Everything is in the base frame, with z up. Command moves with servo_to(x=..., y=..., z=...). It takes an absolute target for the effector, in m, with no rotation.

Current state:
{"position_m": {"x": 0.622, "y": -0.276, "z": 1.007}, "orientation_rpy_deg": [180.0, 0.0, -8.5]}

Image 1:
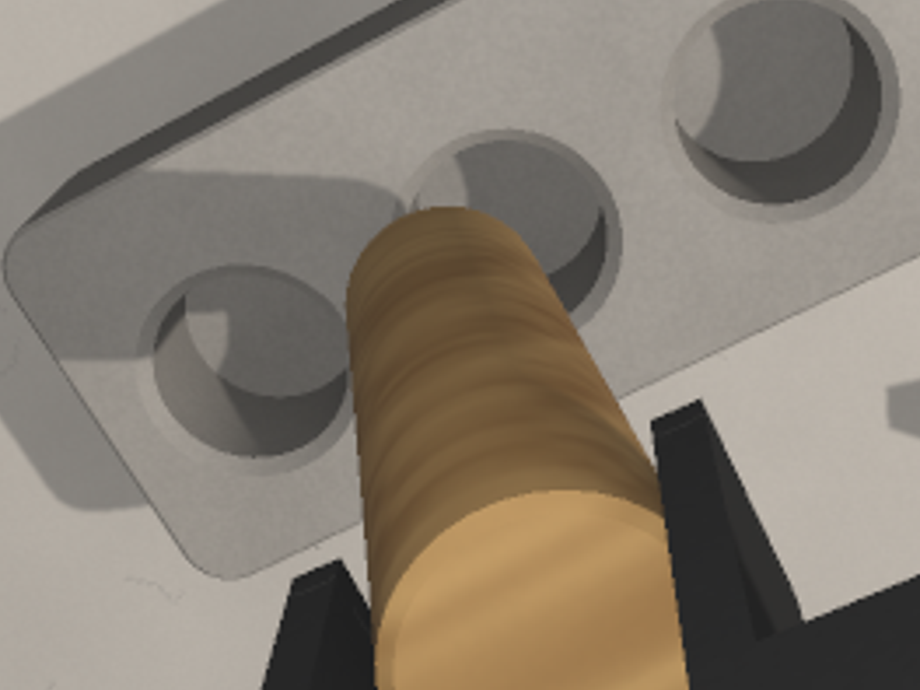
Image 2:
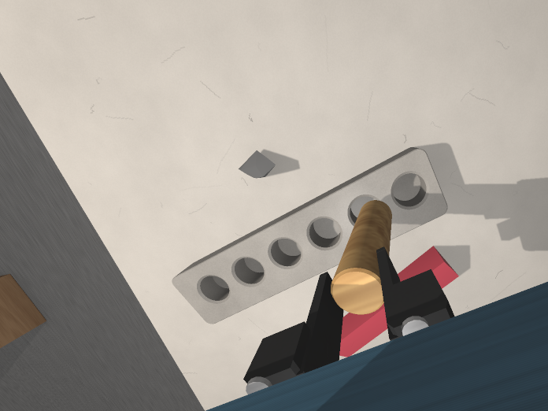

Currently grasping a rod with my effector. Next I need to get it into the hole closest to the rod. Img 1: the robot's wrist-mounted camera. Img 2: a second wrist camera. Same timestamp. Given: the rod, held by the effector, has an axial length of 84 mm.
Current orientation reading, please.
[180.0, 0.0, -8.5]
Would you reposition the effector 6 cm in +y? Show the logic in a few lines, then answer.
Now at {"x": 0.622, "y": -0.276, "z": 1.007}
Move by {"x": 0.000, "y": 0.060, "z": 0.000}
x: 0.622 + 0.000 = 0.622
y: -0.276 + 0.060 = -0.216
z: 1.007 + 0.000 = 1.007
Final answer: servo_to(x=0.622, y=-0.216, z=1.007)
